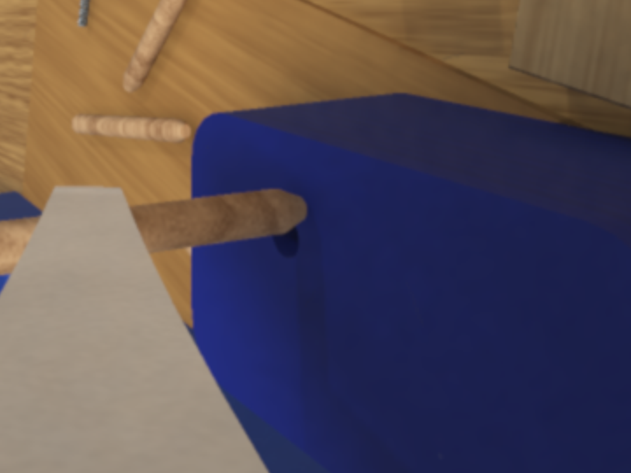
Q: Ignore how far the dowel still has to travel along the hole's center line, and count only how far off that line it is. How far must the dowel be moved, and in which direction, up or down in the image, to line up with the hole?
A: 3.3 mm down
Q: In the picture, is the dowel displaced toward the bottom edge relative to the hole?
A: No
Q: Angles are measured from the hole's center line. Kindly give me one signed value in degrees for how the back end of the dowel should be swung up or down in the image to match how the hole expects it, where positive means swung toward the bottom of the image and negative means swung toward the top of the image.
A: +2°
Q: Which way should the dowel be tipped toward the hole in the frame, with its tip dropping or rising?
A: rising
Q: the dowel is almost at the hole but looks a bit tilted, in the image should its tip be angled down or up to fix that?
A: its tip should be angled up.
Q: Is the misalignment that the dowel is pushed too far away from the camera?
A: No
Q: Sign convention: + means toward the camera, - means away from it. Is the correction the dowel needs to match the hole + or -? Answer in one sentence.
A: The correction is -.
